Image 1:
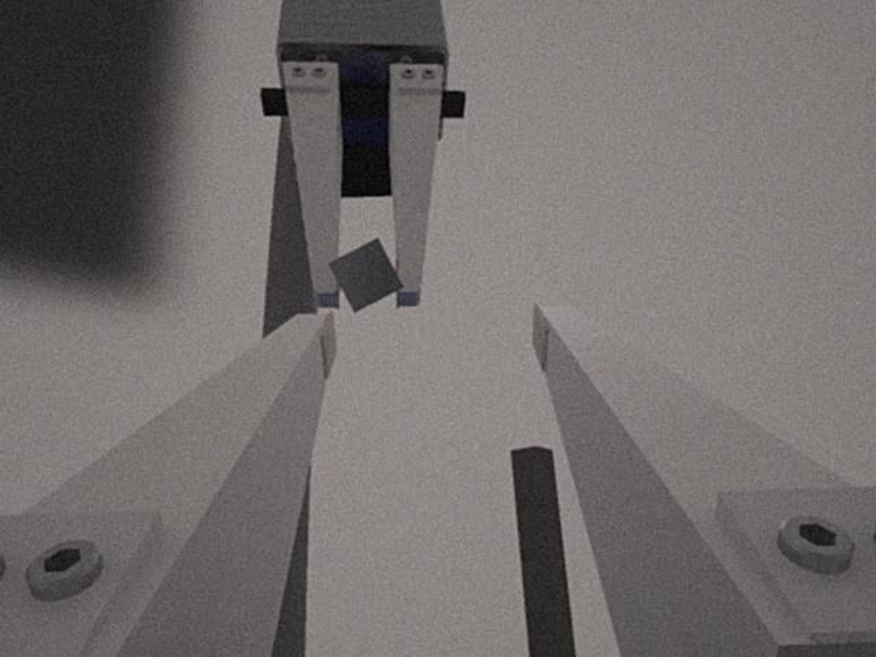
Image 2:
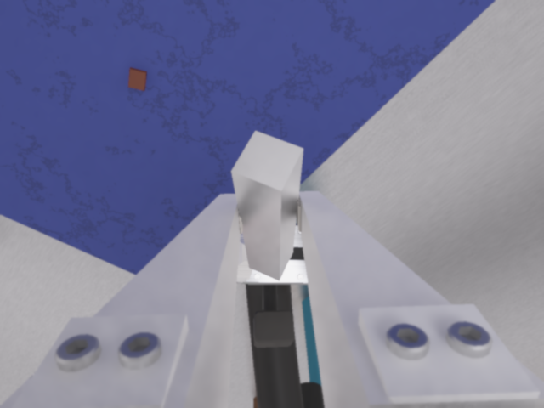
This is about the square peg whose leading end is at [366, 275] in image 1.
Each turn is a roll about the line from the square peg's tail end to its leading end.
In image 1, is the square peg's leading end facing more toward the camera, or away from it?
Toward
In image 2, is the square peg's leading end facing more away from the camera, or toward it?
Away
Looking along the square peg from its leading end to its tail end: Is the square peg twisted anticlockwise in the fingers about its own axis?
Yes
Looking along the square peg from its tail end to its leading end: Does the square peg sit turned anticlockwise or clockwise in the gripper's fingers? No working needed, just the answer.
Clockwise
